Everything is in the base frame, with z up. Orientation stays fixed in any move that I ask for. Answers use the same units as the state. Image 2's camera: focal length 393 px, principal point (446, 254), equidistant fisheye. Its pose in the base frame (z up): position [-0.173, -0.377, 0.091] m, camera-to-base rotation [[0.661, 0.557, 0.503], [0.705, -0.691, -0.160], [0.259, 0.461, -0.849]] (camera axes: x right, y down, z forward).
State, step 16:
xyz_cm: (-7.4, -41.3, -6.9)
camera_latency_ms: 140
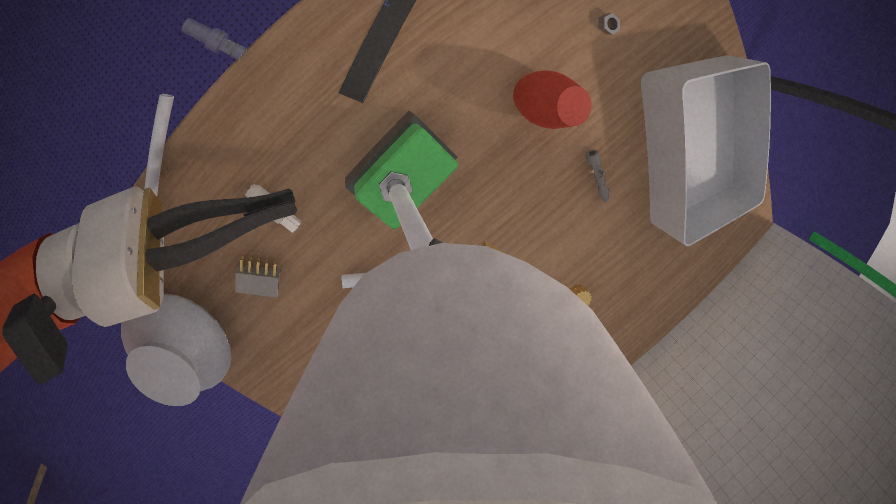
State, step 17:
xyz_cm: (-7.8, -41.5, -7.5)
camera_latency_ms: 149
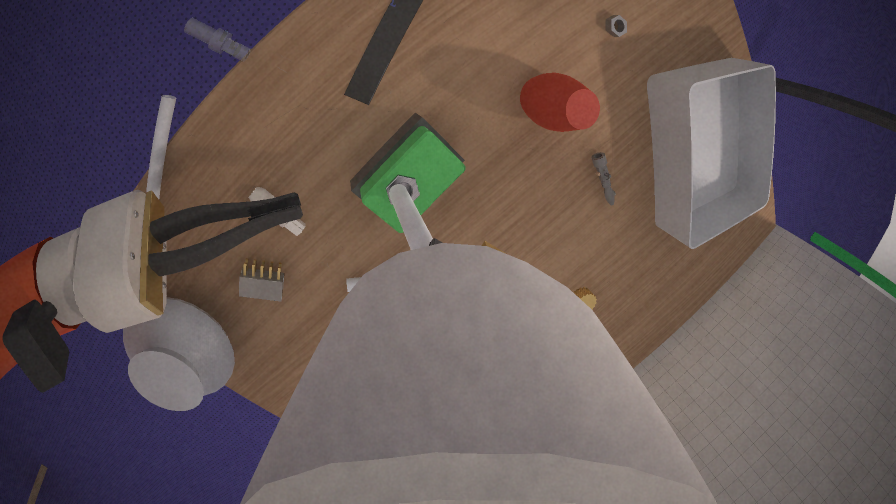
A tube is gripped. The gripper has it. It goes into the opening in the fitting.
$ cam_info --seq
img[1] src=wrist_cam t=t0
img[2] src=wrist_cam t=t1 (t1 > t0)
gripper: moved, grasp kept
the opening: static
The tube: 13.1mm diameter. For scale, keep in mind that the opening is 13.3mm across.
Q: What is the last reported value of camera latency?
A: 149 ms

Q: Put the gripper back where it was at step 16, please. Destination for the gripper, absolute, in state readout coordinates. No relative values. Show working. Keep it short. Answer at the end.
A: Now at (-7.8, -41.5, -7.5)
Move by (0.4, 0.2, 0.6)
x: -7.8 + 0.4 = -7.4
y: -41.5 + 0.2 = -41.3
z: -7.5 + 0.6 = -6.9
So: (-7.4, -41.3, -6.9)

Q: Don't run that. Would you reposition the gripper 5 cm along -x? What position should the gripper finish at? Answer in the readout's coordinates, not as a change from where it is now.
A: (-12.8, -41.5, -7.5)
